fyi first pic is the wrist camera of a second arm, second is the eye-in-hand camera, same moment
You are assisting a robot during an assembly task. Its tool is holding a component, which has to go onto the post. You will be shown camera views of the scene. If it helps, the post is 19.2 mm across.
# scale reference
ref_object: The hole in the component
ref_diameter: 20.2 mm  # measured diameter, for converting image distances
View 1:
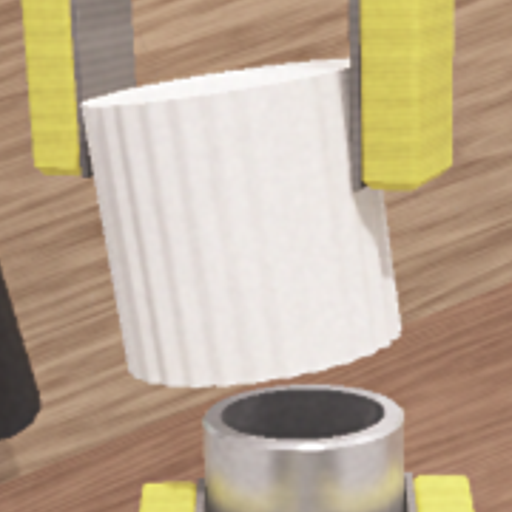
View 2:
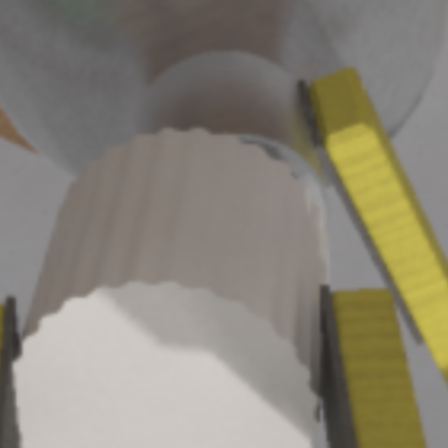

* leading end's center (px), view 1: (264, 347)
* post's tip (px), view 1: (303, 413)
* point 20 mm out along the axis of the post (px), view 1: (298, 206)
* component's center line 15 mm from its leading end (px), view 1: (240, 193)
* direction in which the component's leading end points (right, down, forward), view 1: [0.15, 0.95, 0.27]
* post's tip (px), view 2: (231, 221)
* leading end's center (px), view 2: (190, 248)
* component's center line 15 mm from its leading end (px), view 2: (174, 339)
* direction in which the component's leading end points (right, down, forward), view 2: [0.13, -0.53, 0.84]
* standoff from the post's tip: 5.9 mm
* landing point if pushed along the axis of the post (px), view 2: (188, 215)
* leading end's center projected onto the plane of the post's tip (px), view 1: (266, 406)
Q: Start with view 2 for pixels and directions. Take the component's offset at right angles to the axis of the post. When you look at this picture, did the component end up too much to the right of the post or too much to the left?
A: left
